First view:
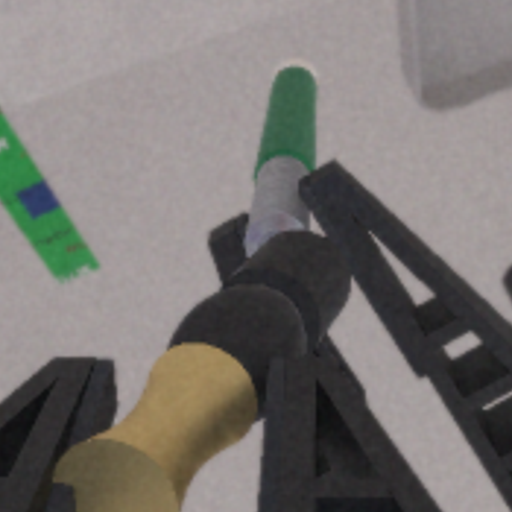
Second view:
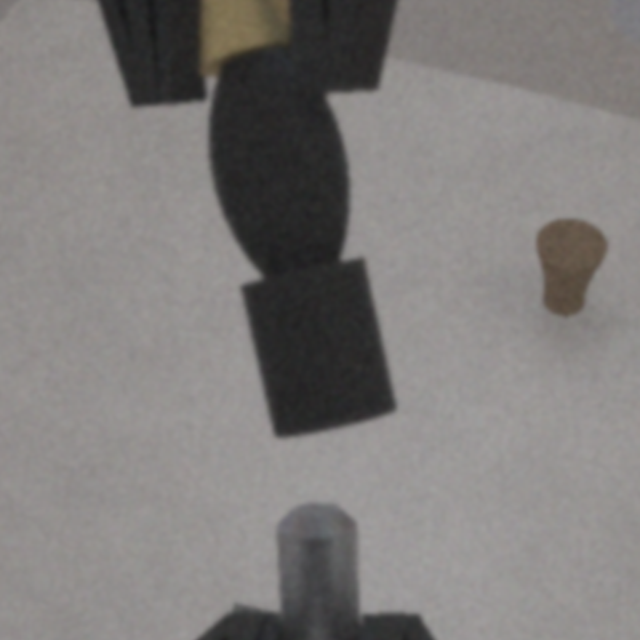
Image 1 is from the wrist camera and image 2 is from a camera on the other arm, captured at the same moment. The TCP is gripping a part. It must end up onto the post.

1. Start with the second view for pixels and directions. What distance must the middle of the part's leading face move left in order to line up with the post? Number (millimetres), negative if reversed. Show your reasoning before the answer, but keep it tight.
Leading end at [336, 424], post at [316, 509]
Gap along the axis ≈ 9.6 mm
Pushed straight on, it lands at [338, 516]
Its miss has a component of 22.3 px right
Scale that way ≈ 9.77 px/mm
Offset = 22.3 / 9.77 = 2.3 mm
Answer: 2.3
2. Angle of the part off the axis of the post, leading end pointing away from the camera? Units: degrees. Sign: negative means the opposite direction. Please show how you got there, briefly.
If it were straight, the part would be seen about 77° from end-on
It's seen about 86° from end-on
Its tail end leans 86 - 77 = 9° away from the camera, so its leading end points towards the camera
Answer: -9
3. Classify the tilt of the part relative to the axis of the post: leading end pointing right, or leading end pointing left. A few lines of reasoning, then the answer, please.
Leading end at [336, 424]
30 mm back along its center line: [271, 130]
If it were straight, that would be at [331, 118]
The difference has a component of 60.6 px left
At about 10.34 px/mm, that's 60.6 / 10.34 = 5.9 mm
Its tail end leans asin(5.9 / 30) = 11° that way, so its leading end points right
Answer: Right
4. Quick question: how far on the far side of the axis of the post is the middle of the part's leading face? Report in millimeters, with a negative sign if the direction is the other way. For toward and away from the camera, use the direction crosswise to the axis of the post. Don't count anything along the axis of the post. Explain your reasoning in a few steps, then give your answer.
The second view: leading end at [336, 424], post at [316, 509]
The first view: leading end at [302, 277], post at [276, 248]
Let g be the gap along the axis, d the offset away from the second view's camera, and s the offset to the right in the second view
s ≈ 2.3 mm
In the second view it looks 8.3 mm out along the axis: 0.95 g + 0.3 d = 8.3
In the first view it looks 3.3 mm out along the axis: 0.31 g - 0.69 d - 0.66 s = 3.3
Solving: g = 9.6 mm, d = -2.7 mm
Answer: -2.7
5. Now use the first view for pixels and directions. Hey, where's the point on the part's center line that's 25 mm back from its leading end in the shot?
[240, 351]
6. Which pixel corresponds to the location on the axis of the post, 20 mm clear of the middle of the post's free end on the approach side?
[271, 301]
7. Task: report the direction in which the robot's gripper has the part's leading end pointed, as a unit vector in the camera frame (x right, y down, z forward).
[0.24, -0.27, 0.93]
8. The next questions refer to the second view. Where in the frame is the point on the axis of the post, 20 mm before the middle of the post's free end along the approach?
[310, 316]
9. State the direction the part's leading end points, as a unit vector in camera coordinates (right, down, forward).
[0.21, 0.96, 0.17]
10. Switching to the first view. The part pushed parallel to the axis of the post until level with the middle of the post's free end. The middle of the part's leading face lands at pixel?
[303, 253]
